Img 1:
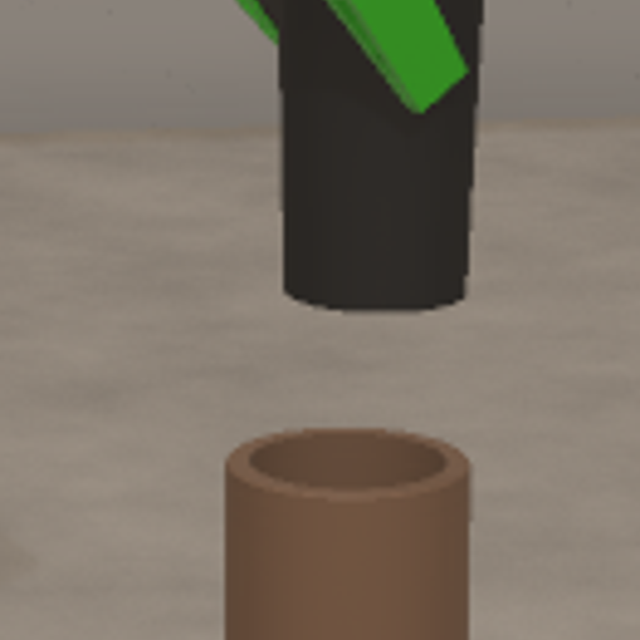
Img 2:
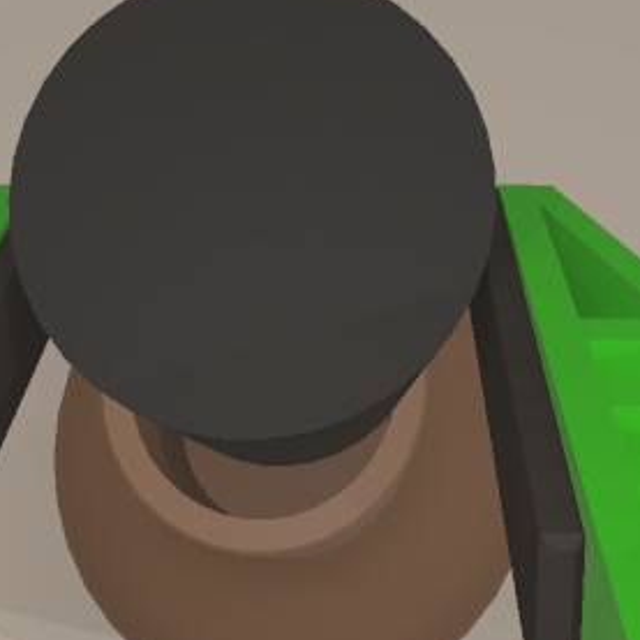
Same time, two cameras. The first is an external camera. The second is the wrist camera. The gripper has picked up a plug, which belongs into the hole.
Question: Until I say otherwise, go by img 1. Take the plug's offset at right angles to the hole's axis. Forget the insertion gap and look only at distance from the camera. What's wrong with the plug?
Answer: Too close to the camera.
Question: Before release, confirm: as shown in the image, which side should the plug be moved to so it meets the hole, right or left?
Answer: Left
